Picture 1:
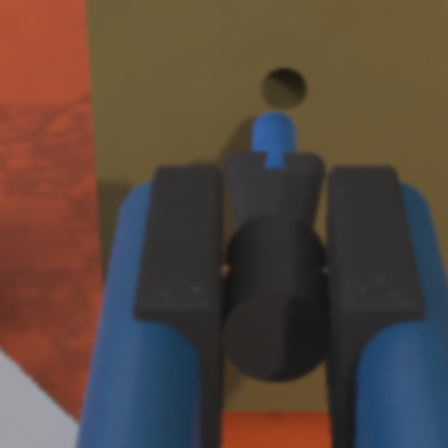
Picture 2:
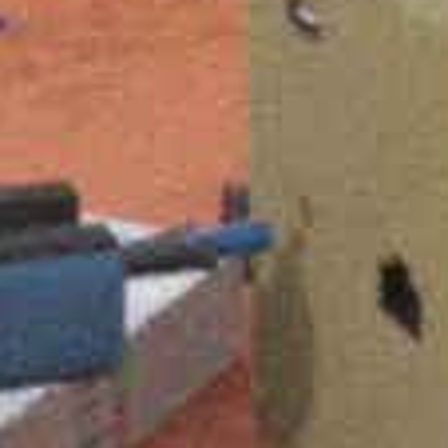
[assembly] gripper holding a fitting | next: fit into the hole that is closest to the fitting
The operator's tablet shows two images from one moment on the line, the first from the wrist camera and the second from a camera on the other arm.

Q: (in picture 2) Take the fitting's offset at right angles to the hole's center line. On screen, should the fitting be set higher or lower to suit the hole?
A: higher
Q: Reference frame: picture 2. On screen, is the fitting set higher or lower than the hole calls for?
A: lower
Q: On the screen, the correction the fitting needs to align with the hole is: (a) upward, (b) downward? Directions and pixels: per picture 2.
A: (a) upward
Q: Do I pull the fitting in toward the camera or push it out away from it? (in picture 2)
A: Pull it in toward the camera, 1.9 mm.
